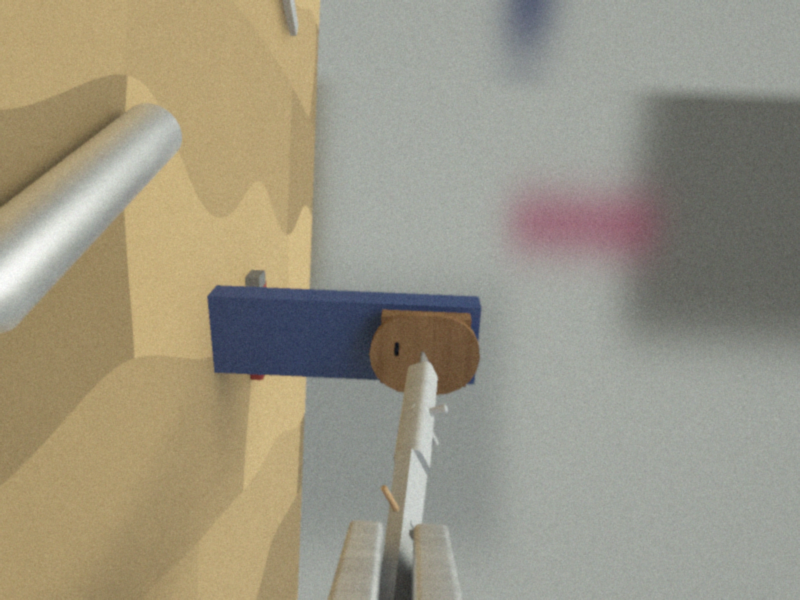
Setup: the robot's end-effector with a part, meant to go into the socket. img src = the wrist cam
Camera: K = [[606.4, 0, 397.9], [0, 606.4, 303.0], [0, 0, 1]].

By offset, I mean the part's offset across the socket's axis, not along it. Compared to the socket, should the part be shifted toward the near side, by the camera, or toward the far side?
Toward the far side, 3 mm.
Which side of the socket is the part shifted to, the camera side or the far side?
The camera side, 3 mm.
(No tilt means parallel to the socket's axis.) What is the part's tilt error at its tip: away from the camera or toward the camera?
The tip is off by 8° toward the camera.
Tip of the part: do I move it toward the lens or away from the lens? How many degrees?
Away from the lens, 8°
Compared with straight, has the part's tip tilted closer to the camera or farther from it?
Closer to the camera.
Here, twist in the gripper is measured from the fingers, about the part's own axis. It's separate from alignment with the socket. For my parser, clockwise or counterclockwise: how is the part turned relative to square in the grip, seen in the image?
counterclockwise
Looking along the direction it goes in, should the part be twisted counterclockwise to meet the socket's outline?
No.
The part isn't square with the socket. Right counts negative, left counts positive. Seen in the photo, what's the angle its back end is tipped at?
4°
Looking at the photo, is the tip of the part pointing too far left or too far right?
It's pointing too far right.
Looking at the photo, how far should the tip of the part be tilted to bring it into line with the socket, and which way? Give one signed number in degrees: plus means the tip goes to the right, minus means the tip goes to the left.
-4°
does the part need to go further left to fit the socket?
yes
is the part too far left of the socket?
no
